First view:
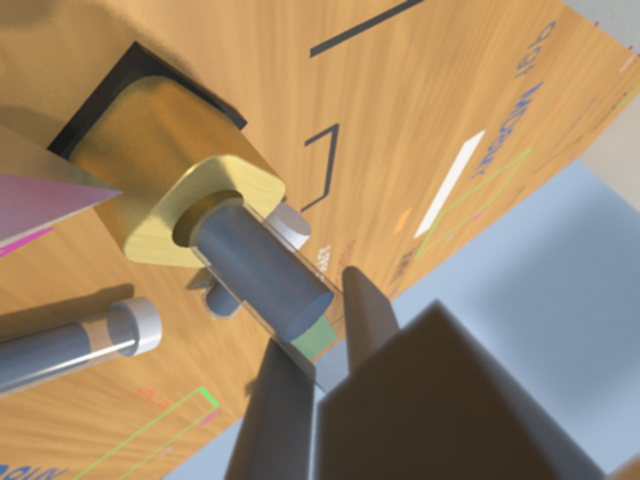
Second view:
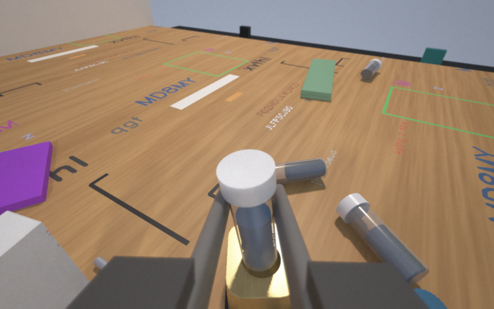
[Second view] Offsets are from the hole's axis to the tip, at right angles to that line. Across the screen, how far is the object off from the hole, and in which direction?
0.9 mm to the left
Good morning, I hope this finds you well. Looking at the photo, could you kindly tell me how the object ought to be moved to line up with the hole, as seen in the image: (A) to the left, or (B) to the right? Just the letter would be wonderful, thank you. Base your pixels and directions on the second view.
B
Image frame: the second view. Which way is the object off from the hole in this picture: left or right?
left
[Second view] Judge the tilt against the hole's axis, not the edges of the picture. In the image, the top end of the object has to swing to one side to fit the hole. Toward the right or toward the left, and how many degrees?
Toward the right, 7°
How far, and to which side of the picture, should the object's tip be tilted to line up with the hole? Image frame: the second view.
7° to the left
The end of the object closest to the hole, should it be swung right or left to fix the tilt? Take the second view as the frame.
It should be swung left.
